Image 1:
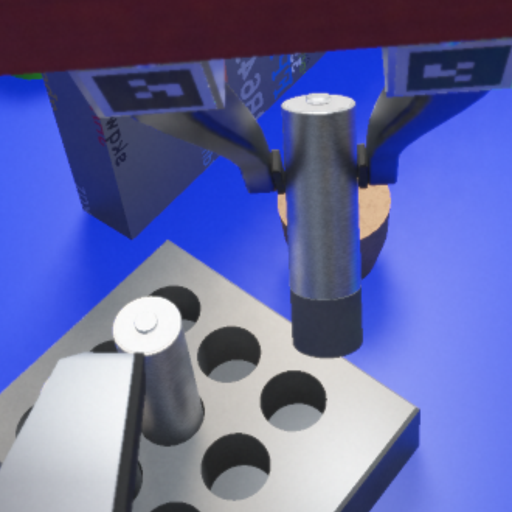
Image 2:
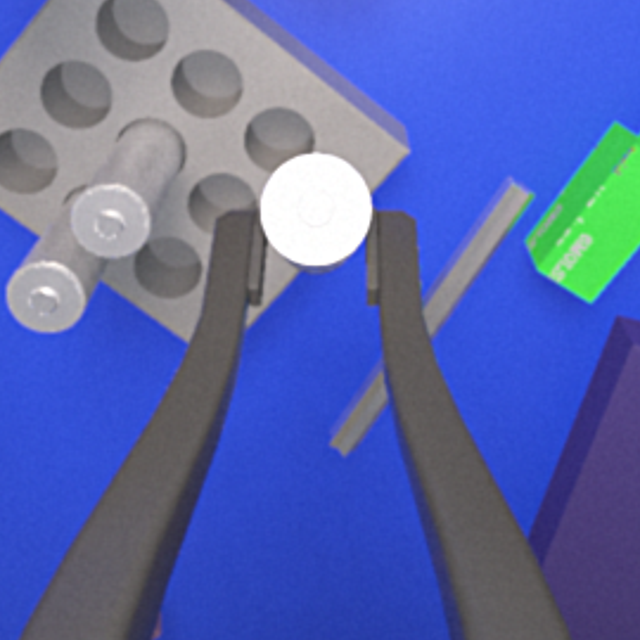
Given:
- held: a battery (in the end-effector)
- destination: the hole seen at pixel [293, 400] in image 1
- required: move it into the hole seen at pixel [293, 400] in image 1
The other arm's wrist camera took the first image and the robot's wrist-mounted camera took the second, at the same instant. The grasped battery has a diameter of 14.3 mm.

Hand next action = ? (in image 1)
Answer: Tilt the battery's back end 3 degrees left and 30 degrees towards the camera, pivoting on its tip. Shift the battery 8.6 mm left and 6.9 mm away from the camera. Then slide it straight in.
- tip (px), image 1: [327, 342]
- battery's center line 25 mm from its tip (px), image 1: [323, 225]
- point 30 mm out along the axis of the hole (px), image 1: [283, 323]
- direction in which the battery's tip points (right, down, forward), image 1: [0.05, 0.98, 0.19]
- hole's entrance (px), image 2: [279, 140]
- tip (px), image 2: [317, 234]
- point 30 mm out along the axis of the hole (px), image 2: [268, 197]
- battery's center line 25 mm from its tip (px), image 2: [316, 223]
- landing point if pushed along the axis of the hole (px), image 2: [320, 168]
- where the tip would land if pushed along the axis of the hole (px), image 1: [333, 424]
